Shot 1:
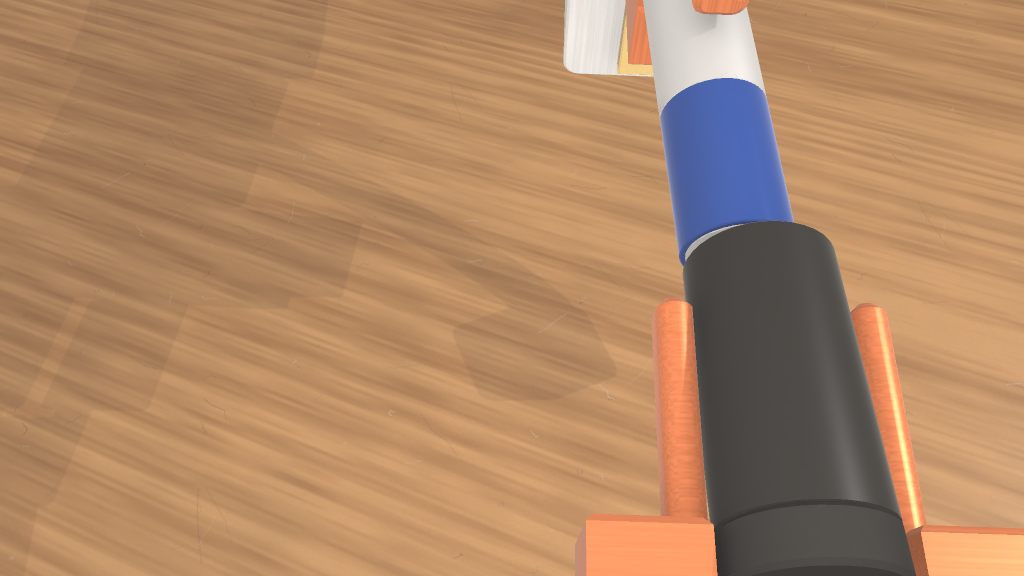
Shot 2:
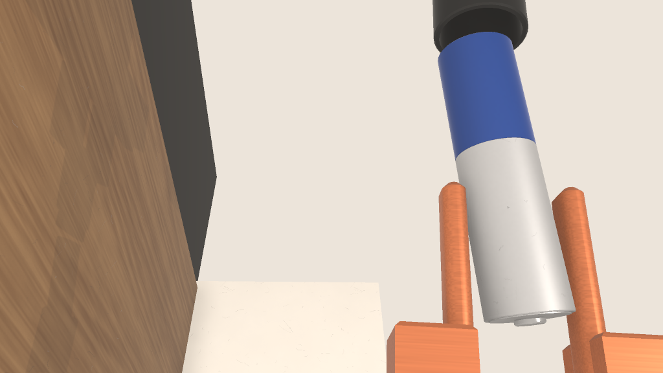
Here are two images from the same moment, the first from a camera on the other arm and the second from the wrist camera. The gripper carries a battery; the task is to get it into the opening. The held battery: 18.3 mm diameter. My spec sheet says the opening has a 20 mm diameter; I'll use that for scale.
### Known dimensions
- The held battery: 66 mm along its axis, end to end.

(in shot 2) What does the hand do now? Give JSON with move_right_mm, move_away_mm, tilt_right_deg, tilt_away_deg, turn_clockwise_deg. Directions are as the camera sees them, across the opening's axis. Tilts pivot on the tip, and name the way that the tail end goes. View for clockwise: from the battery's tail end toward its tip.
{"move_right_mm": 1.7, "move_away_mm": -1.9, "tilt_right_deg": -7, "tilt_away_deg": -5, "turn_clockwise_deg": 0}
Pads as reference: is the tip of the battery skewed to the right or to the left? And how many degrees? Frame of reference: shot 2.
7.8 deg left
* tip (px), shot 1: (737, 252)
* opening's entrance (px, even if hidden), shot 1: (757, 266)
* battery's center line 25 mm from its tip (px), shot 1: (715, 126)
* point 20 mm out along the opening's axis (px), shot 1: (740, 171)
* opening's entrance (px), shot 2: (480, 36)
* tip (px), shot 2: (474, 53)
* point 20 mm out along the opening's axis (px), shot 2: (485, 104)
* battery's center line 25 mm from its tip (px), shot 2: (492, 143)
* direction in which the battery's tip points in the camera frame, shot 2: [-0.08, -0.93, 0.35]
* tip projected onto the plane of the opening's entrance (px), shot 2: (473, 42)
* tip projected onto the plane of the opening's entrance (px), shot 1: (740, 270)
